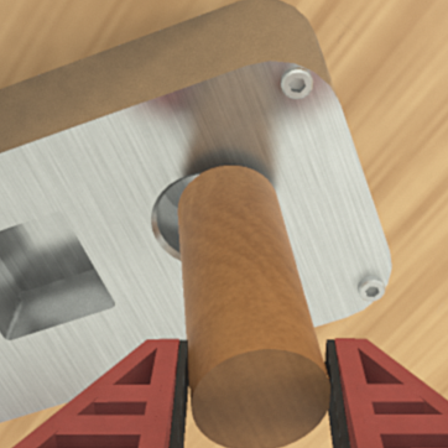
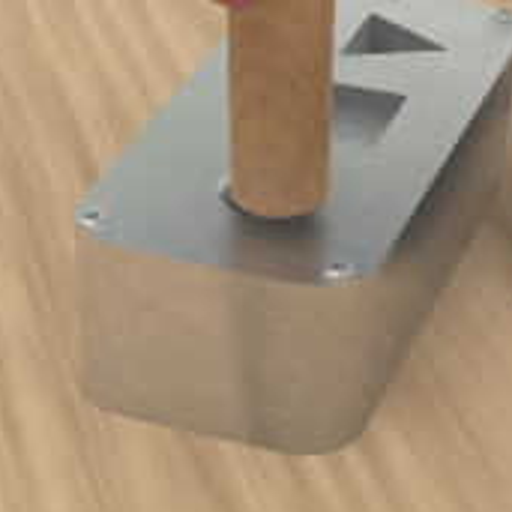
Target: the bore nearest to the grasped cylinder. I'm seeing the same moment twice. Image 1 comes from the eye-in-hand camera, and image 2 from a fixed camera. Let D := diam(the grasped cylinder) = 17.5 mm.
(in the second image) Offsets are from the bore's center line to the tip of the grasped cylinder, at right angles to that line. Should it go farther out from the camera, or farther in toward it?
Farther out from the camera, 5.5 mm.
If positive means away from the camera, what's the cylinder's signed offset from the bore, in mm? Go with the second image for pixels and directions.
-5.5 mm
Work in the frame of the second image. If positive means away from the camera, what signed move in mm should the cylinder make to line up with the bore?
+5.5 mm
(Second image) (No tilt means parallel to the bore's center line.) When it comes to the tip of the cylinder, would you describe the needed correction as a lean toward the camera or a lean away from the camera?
Toward
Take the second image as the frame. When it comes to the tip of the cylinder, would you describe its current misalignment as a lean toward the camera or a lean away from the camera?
Away
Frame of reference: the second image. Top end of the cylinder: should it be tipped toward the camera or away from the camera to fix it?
away
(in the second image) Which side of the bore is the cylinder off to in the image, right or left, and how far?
Right, 1.2 mm
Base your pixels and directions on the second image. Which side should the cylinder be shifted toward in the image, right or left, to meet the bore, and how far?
Left, 1.2 mm
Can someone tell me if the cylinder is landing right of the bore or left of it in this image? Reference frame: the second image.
It's landing right of it.
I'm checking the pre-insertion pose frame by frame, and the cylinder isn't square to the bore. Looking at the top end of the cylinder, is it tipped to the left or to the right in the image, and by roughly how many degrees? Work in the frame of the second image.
To the left, about 3°
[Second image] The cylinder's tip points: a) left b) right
b
